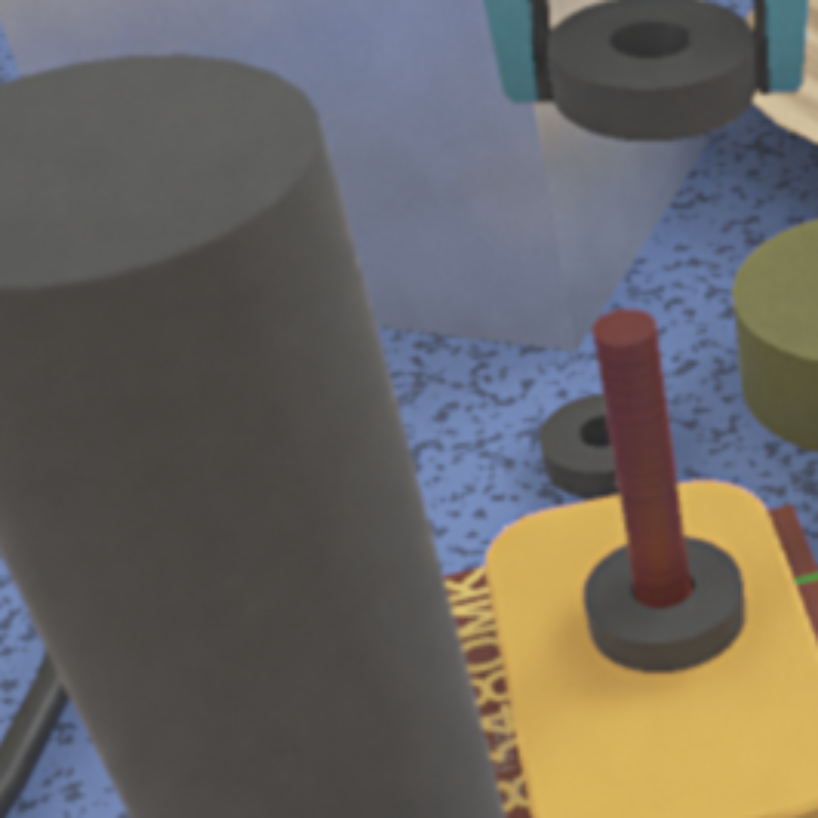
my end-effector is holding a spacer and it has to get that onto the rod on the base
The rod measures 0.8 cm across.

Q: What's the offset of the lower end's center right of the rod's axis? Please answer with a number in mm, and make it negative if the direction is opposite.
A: 7.2
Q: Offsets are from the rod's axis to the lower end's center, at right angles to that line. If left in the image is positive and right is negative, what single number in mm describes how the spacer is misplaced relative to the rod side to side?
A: -7.2 mm
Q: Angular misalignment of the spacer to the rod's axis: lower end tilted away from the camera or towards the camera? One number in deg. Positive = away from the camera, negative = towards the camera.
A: 0
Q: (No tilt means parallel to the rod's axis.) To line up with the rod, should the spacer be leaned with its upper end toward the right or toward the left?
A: Its upper end should be leaned toward the left.
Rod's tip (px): (624, 326)
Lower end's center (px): (655, 93)
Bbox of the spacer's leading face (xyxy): [553, 47, 755, 143]
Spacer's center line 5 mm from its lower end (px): (652, 50)
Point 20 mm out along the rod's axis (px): (603, 181)
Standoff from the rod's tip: 30.5 mm
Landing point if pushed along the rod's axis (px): (682, 323)
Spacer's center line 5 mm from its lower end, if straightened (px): (649, 50)
